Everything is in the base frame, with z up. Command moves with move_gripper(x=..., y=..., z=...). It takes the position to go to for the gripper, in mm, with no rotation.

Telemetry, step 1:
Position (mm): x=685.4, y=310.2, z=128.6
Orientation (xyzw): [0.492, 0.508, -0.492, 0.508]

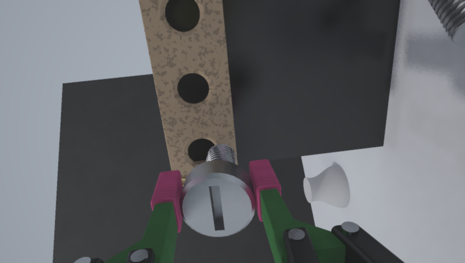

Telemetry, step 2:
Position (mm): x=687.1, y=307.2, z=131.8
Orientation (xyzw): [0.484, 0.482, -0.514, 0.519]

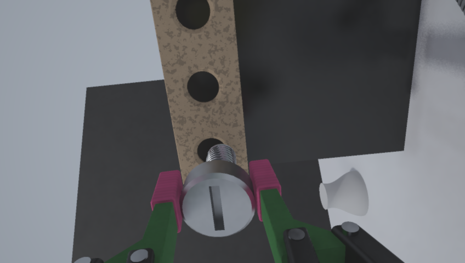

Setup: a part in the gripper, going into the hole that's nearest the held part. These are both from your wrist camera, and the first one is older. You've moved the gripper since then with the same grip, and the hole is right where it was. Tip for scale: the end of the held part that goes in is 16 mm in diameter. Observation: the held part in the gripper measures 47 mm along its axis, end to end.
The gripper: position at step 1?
x=685.4, y=310.2, z=128.6
